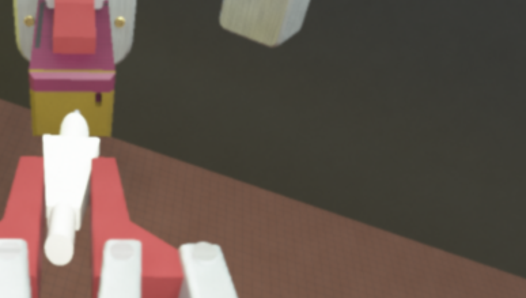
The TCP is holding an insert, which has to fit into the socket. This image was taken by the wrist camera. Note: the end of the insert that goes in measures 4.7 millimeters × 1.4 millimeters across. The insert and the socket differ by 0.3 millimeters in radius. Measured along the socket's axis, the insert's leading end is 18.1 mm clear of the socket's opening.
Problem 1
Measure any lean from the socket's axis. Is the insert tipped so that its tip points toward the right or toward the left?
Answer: Its tip points toward the right.
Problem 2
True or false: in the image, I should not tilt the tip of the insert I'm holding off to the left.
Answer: False
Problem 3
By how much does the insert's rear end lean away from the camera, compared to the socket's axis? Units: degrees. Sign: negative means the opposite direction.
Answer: 0
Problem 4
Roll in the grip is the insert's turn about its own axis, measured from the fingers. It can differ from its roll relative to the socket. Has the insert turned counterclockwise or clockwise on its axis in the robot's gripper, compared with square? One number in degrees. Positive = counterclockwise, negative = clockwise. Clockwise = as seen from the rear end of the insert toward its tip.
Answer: 0
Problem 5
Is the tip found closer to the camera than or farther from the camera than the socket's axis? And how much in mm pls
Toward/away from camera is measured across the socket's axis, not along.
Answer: Closer, 7 mm
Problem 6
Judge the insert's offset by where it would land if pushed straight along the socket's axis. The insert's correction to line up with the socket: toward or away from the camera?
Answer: Away
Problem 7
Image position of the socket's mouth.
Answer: (98, 99)
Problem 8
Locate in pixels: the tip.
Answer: (76, 116)
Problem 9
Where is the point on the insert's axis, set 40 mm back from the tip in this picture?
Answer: (62, 223)
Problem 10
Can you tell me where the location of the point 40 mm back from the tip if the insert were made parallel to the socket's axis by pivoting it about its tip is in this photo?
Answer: (76, 223)
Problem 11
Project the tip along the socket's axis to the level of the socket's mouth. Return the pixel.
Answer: (76, 81)
